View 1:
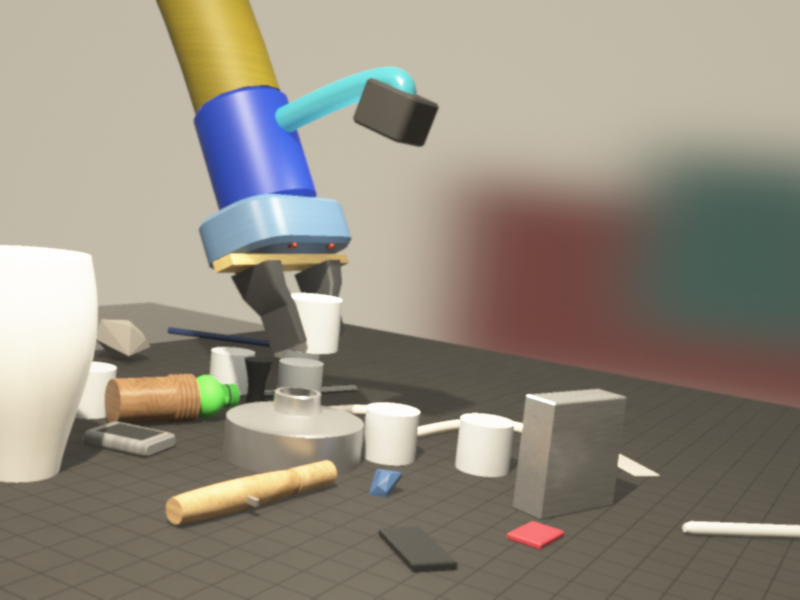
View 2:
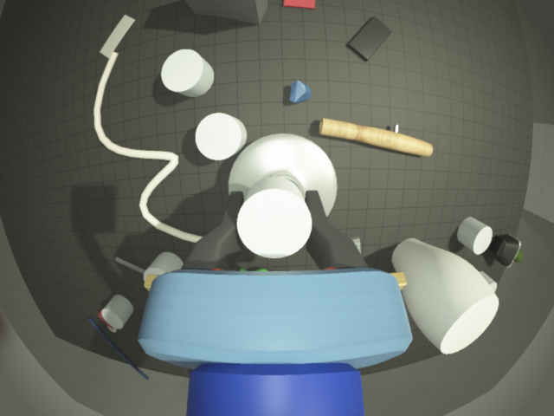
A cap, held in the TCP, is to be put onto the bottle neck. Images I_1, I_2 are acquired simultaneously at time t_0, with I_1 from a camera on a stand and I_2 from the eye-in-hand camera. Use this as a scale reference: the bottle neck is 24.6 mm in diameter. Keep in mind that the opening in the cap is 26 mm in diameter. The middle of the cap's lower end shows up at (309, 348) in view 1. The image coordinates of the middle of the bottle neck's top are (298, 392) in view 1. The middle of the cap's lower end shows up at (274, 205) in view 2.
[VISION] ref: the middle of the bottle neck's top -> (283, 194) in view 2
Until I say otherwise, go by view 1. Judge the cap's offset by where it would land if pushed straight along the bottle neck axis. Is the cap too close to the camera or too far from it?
Too far
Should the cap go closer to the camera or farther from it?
Closer
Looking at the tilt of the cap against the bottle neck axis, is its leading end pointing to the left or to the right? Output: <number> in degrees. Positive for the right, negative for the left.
0
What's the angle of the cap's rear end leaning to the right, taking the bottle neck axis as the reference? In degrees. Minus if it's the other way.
0
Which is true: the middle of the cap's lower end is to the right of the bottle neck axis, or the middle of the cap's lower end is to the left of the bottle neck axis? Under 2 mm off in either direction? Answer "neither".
Right
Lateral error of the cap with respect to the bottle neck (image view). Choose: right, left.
Right
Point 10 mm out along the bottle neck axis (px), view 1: (299, 373)
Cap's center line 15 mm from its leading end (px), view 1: (312, 320)
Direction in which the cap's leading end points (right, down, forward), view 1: [-0.10, 0.99, 0.12]
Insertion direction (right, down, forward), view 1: [-0.10, 0.99, 0.11]
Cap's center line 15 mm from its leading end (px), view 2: (274, 215)
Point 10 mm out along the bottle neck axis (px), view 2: (284, 199)
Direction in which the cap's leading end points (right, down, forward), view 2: [-0.01, -0.31, 0.95]
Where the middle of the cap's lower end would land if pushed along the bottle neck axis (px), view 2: (274, 193)
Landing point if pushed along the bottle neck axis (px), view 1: (305, 391)
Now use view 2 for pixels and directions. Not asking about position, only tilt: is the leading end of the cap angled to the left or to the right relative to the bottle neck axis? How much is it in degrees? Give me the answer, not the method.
Left, 1 deg
